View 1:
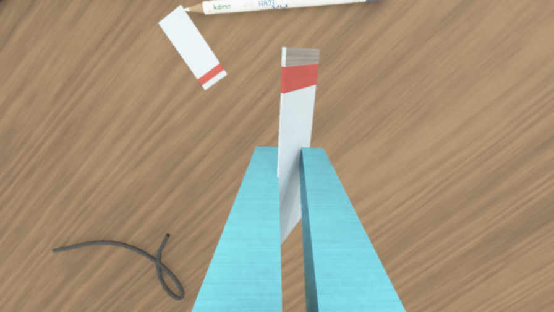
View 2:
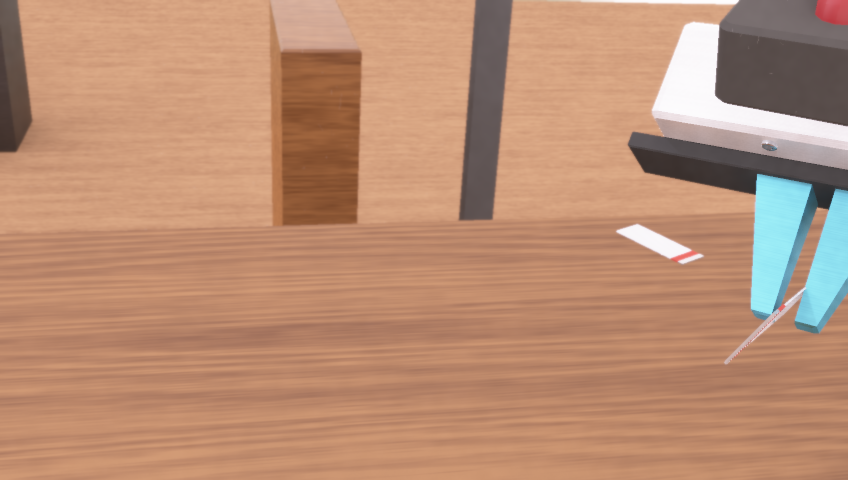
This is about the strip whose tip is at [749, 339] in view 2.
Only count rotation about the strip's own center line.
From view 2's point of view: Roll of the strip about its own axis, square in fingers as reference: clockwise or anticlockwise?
Clockwise

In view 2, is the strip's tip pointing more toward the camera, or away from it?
Toward

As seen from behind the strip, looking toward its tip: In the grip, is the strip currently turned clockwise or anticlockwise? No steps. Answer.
Anticlockwise
